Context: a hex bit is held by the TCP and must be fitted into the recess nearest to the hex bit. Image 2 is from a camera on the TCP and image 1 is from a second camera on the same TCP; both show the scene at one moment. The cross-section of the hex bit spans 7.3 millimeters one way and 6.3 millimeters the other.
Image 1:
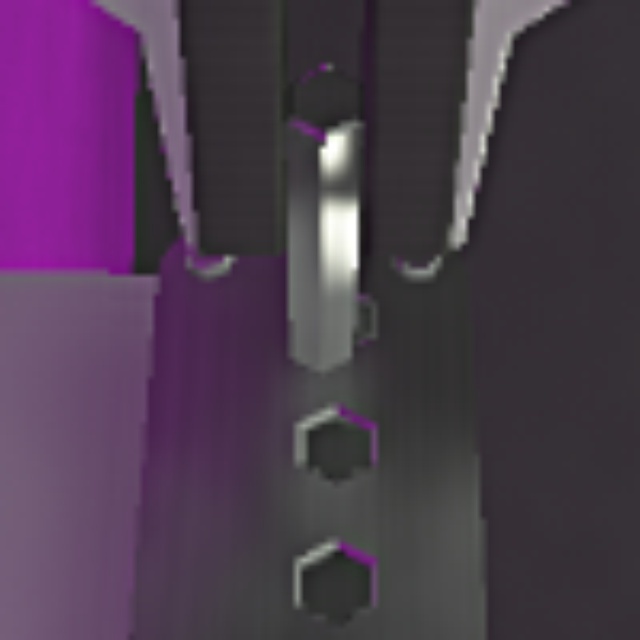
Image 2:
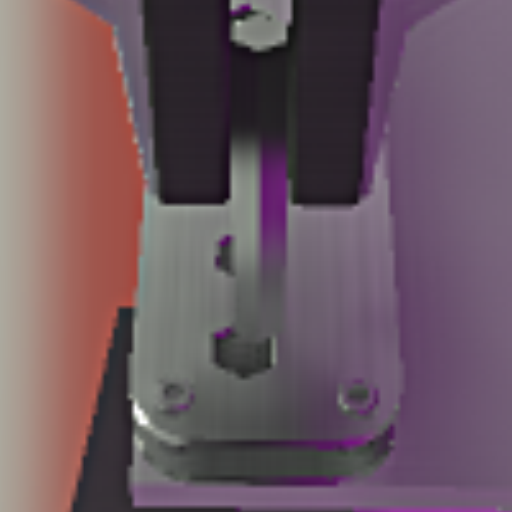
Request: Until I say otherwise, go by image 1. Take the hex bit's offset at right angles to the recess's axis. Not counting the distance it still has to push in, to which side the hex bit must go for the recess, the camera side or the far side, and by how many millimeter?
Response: To the far side, 3.5 mm.
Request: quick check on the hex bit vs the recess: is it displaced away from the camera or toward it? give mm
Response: toward the camera, 3.5 mm
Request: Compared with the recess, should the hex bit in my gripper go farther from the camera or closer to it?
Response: It should go farther from the camera.
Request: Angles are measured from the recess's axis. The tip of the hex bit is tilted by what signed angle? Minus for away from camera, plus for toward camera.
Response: -7°
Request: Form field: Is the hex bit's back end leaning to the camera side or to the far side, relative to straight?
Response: The back end leans 7° to the camera side.
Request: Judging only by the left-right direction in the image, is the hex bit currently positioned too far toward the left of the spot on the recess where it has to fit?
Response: Yes
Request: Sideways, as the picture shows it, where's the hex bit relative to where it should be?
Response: Too far left
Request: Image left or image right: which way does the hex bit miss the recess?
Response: Image left
